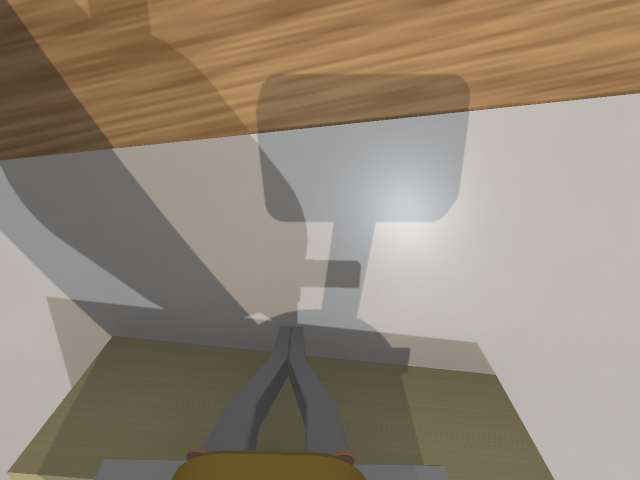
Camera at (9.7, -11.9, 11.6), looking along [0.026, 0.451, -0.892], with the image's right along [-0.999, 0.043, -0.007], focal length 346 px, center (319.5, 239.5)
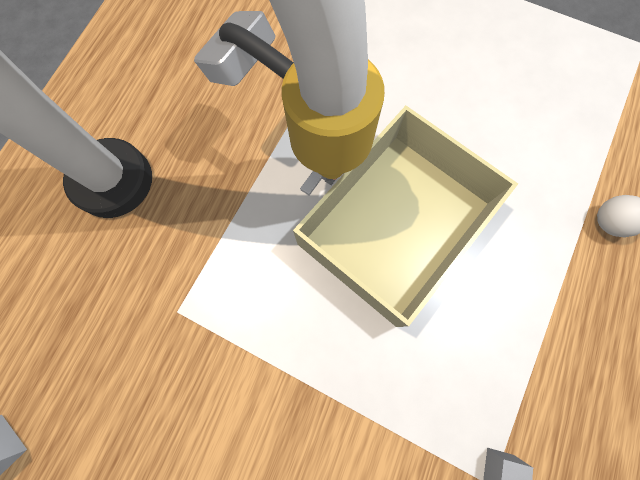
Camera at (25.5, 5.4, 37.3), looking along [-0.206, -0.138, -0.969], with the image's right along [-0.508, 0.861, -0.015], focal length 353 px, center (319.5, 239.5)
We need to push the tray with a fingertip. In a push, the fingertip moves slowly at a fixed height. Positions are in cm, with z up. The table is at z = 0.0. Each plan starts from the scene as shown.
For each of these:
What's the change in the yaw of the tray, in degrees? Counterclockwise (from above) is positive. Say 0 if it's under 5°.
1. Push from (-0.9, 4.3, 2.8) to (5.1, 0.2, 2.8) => 20
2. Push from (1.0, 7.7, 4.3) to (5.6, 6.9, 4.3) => 0
